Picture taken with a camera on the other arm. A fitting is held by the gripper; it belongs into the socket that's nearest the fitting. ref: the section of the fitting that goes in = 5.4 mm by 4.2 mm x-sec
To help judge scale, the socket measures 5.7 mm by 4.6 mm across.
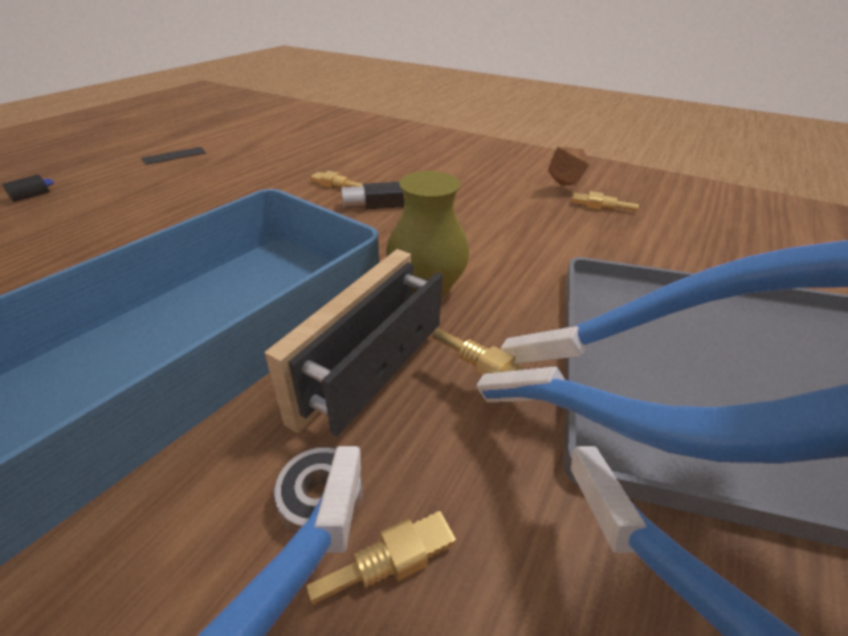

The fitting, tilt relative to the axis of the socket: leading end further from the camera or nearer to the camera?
further
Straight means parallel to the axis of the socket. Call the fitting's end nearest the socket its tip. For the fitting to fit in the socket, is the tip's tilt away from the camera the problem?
Yes
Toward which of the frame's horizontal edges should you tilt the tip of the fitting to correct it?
Toward the bottom edge
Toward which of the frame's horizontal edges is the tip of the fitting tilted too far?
Toward the top edge
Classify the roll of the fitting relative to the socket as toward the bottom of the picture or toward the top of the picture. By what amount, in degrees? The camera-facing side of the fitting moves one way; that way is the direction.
Unclear from this view: somewhere between 57° up and 6° up. A closer look or another angle would help.
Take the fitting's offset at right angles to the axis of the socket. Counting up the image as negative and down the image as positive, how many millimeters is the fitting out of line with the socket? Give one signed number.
-2 mm
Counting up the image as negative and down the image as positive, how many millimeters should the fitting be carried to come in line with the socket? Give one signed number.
+2 mm
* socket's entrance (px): [418, 330]
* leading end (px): [435, 334]
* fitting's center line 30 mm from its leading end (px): [494, 364]
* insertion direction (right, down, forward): [-0.85, -0.34, 0.41]
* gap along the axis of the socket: 8 mm
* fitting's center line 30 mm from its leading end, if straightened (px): [497, 359]
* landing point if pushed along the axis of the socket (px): [421, 328]
